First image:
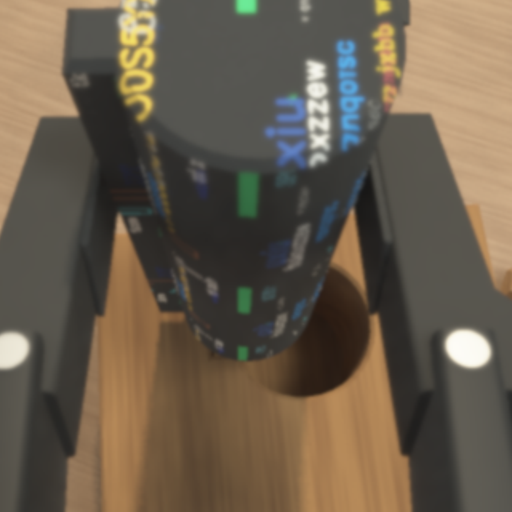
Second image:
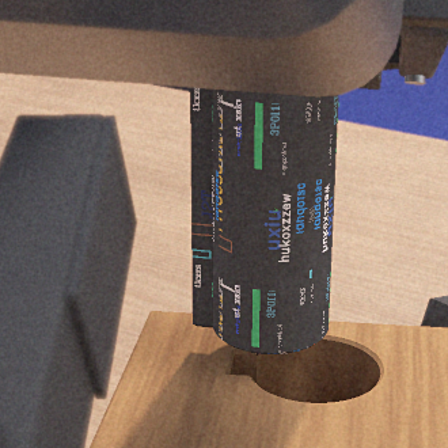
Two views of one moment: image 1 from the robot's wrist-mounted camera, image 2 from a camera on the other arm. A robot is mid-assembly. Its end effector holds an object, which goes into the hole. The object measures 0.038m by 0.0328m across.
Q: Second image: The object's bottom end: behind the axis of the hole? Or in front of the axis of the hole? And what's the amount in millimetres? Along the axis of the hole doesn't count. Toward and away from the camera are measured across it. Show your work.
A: The second image: leading end at [270, 328], hole at [315, 366]
The first image: leading end at [246, 297], hole at [300, 324]
Let g be the gap along the axis, d the offset away from the second image's camera, and s the offset to the right in the second image
s ≈ -12.9 mm
In the second image it looks 10.3 mm out along the axis: 0.87 g + 0.5 d + 0.01 s = 10.3
In the first image it looks 1.8 mm out along the axis: 0.22 g + 0.85 d + 0.49 s = 1.8
Solving: g = 7.6 mm, d = 7.6 mm
Answer: 7.6 mm behind
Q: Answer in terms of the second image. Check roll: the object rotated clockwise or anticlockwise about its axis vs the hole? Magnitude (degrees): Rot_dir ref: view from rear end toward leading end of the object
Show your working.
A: Across its leading end, its midline runs from [209, 322] to [333, 334]
Matched to the hole, that would run from [208, 324] to [333, 332]
So it's rolled about 5° clockwise
Answer: 5 degrees clockwise
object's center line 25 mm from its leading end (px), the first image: [248, 269]
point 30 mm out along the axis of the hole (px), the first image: [310, 296]
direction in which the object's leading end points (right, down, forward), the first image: [0.02, 0.35, 0.94]
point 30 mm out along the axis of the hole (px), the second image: [319, 269]
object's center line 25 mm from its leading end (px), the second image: [272, 247]
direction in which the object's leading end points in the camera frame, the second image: [-0.04, 0.92, 0.39]
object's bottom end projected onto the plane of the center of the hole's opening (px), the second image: [270, 352]
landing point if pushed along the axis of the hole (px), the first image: [246, 304]
